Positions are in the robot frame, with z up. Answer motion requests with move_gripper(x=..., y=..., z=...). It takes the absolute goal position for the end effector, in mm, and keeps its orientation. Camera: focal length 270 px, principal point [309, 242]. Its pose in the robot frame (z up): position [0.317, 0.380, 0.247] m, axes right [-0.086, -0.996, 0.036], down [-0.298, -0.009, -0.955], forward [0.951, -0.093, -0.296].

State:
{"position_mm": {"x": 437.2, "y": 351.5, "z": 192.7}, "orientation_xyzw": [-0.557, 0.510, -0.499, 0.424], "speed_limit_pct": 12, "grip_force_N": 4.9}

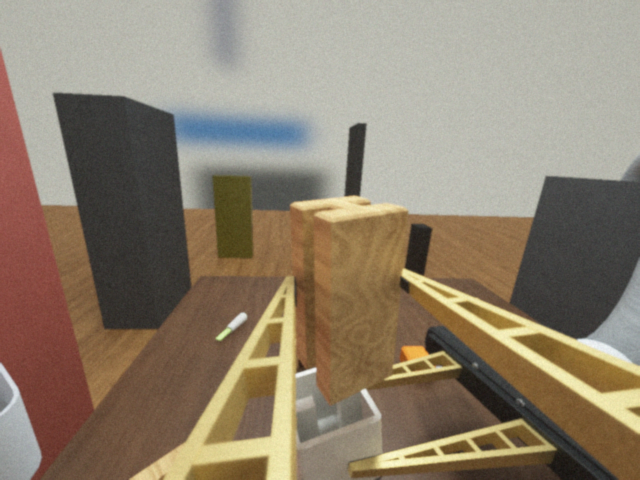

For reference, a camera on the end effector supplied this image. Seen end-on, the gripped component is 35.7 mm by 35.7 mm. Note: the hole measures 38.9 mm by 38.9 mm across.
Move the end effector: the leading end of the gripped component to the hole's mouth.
move_gripper(x=438.6, y=358.7, z=171.6)

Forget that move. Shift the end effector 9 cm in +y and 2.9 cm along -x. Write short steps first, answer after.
Now at {"x": 437.2, "y": 351.5, "z": 192.7}
Move by {"x": -29.0, "y": 90.0, "z": 0.0}
x: 437.2 - 29.0 = 408.2
y: 351.5 + 90.0 = 441.5
z: 192.7 + 0.0 = 192.7
Final answer: move_gripper(x=408.2, y=441.5, z=192.7)
